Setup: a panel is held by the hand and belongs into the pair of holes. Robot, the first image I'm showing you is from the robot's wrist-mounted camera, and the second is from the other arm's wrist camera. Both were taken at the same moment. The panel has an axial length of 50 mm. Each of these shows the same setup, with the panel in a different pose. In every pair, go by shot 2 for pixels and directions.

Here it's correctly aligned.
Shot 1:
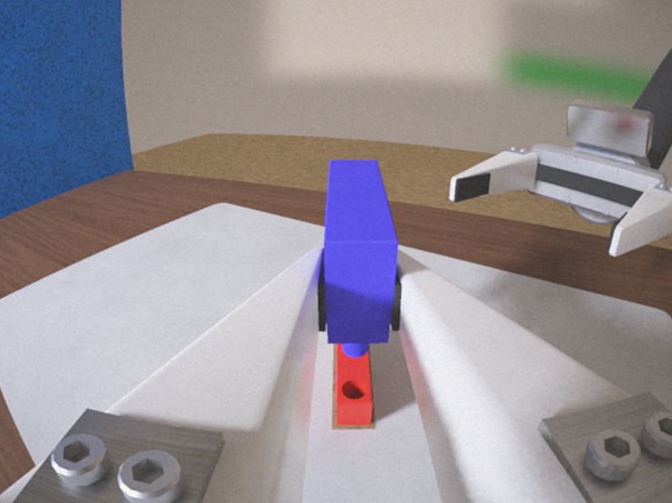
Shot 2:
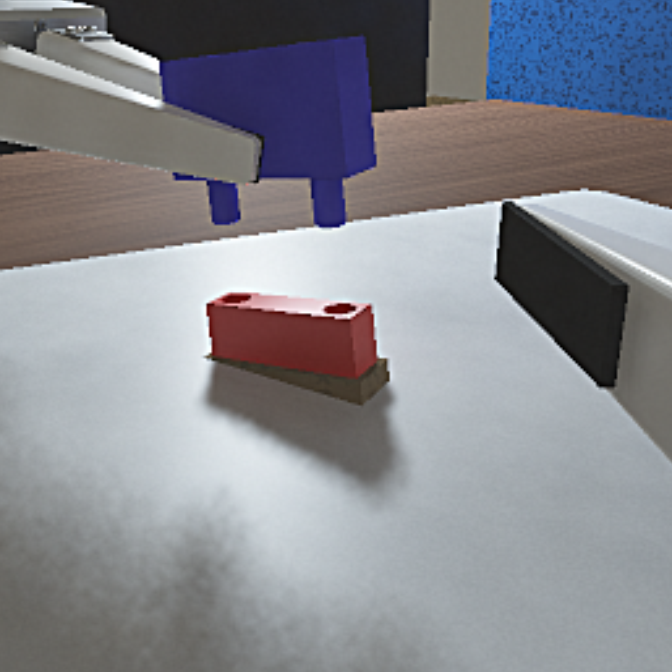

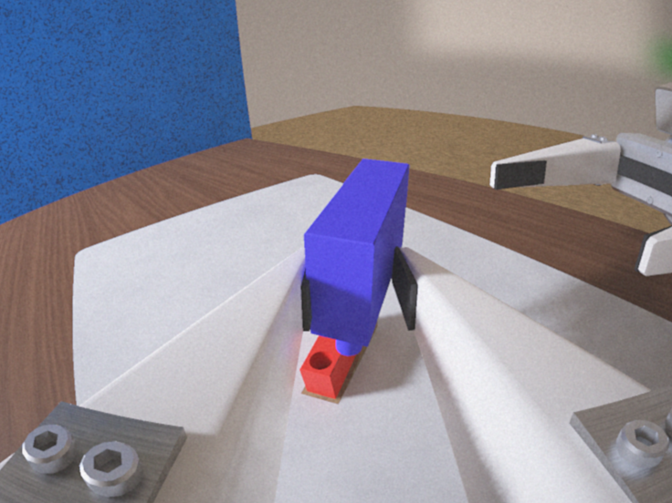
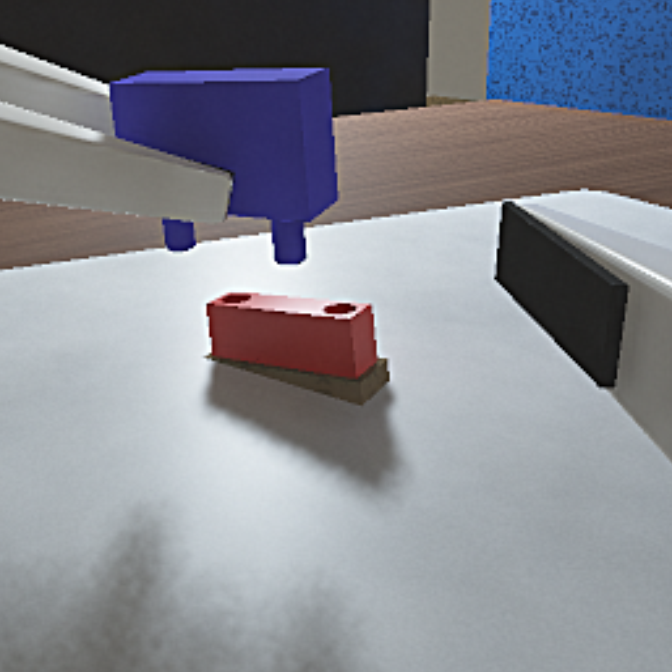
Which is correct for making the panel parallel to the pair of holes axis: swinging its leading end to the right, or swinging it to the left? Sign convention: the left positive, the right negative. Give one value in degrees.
-1
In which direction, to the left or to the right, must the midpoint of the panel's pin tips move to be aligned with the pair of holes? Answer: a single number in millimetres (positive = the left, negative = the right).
-13
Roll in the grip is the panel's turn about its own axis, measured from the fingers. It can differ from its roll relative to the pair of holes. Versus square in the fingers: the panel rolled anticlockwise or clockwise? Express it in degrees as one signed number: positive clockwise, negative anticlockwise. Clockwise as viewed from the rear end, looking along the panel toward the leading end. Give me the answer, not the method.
18
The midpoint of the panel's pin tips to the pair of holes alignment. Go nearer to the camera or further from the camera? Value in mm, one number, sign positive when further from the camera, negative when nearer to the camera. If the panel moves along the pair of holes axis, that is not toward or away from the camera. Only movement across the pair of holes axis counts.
9
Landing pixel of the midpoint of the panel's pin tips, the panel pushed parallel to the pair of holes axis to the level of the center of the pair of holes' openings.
(241, 318)
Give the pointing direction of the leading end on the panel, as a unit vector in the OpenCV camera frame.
[0.12, 0.96, 0.26]

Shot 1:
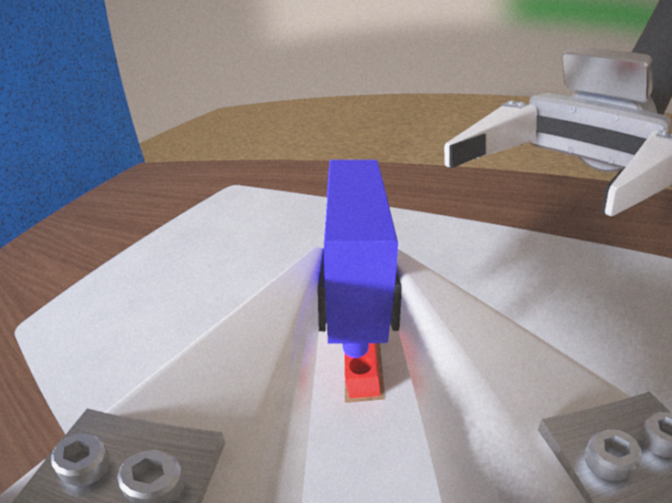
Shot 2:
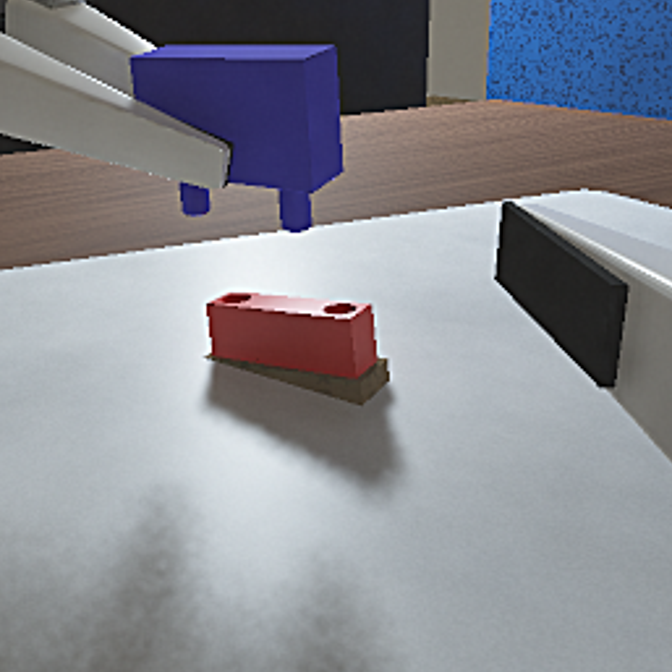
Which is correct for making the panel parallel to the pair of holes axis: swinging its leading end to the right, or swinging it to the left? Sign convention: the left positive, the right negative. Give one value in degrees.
-1
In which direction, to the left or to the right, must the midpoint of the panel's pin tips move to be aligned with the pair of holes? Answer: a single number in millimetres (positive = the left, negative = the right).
-9
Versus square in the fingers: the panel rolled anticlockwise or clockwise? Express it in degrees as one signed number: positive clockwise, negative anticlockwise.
0
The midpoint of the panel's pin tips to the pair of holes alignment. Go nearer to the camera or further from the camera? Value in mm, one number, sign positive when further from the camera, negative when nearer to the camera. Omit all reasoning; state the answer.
-6
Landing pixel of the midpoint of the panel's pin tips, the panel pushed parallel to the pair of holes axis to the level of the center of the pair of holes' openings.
(254, 300)
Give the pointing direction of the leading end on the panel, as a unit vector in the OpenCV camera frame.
[0.11, 0.94, 0.31]
